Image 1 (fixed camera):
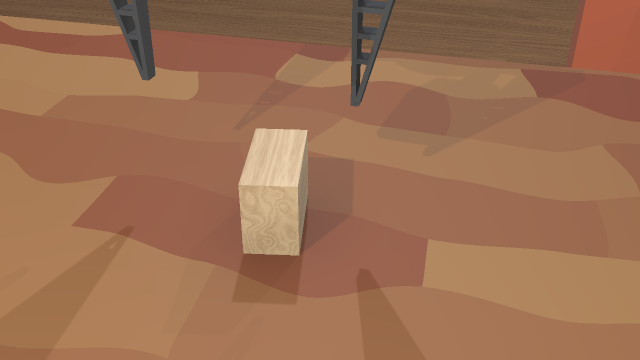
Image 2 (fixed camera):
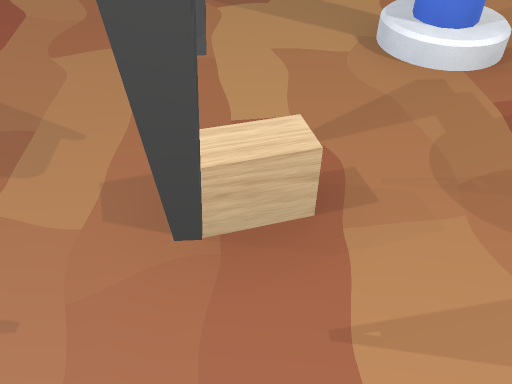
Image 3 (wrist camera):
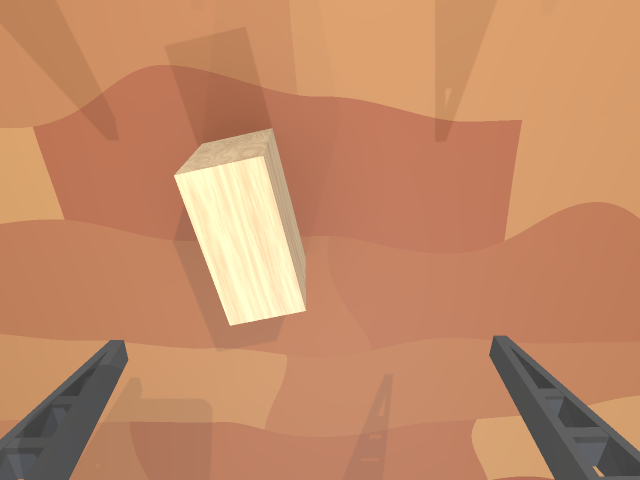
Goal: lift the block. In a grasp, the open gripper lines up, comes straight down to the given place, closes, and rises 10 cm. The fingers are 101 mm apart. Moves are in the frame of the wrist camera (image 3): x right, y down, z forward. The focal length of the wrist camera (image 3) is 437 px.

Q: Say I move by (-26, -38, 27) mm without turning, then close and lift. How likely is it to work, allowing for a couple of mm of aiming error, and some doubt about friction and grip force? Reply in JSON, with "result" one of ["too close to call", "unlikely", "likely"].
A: {"result": "likely"}
